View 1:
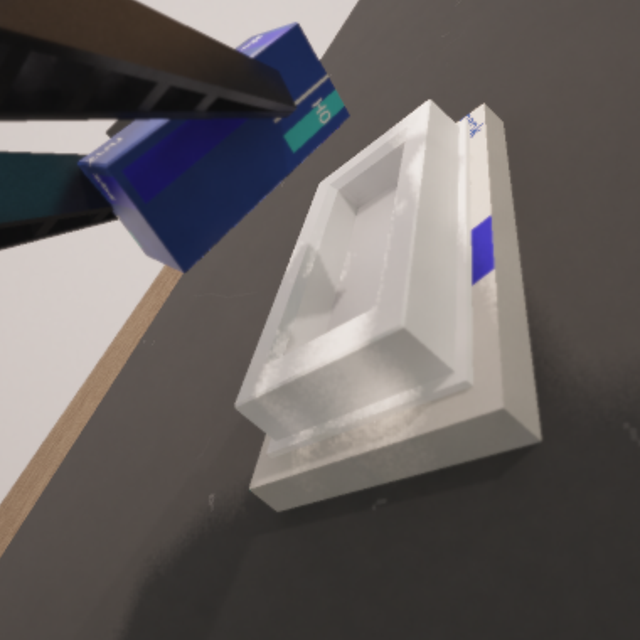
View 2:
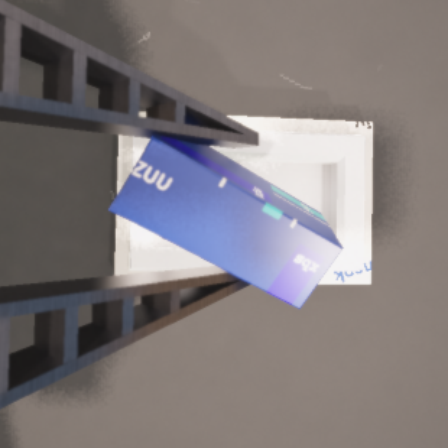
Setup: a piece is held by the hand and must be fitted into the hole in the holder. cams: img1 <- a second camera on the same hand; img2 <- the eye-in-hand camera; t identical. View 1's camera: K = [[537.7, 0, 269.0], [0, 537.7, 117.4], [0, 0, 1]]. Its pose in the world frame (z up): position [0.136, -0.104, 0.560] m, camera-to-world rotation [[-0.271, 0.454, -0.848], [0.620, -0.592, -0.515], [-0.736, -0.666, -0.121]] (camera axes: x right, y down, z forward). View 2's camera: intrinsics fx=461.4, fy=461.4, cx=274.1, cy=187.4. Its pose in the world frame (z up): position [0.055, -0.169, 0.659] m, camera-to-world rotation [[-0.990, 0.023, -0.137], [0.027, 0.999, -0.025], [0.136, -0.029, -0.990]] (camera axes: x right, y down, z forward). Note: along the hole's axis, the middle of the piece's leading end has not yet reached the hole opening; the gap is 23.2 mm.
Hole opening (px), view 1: [346, 229]
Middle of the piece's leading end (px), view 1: [253, 185]
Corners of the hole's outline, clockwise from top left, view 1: [332, 185], [401, 134], [368, 302], [274, 353]
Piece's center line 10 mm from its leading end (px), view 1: [227, 145]
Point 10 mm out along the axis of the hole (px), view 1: [312, 199]
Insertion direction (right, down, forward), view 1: [0.74, 0.67, 0.12]
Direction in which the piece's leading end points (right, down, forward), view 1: [0.50, 0.82, 0.28]
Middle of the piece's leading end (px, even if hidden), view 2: [227, 195]
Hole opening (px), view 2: [252, 200]
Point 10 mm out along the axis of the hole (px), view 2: [255, 199]
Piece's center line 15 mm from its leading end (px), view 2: [230, 216]
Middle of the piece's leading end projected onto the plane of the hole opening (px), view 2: [224, 196]
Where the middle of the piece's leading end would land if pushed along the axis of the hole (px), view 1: [335, 257]
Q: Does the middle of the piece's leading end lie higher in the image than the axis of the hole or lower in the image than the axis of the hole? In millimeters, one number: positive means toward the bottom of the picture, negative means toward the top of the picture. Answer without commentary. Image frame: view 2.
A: -1
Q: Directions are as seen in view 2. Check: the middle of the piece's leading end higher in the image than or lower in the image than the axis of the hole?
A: Higher
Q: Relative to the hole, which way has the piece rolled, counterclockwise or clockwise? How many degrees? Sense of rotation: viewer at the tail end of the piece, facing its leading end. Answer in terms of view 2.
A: 30° clockwise
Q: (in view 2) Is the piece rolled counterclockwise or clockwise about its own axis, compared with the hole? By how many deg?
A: 30° clockwise
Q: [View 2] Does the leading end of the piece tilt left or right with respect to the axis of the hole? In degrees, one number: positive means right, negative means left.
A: 0
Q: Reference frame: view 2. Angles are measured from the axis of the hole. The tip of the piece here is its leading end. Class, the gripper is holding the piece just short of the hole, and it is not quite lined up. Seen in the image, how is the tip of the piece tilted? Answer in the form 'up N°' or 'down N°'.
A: up 19°
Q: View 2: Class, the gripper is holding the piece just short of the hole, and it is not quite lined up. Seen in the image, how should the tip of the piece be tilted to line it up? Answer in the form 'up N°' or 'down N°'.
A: down 19°
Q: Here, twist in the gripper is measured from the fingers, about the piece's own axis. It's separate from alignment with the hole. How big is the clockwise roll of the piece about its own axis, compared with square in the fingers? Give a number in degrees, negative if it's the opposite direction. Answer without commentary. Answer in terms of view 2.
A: 30
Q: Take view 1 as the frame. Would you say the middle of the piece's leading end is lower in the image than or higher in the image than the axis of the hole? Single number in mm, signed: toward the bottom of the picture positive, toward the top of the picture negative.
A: 6
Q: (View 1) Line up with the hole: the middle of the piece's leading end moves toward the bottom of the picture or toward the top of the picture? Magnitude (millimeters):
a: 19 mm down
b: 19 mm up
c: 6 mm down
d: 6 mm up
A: d
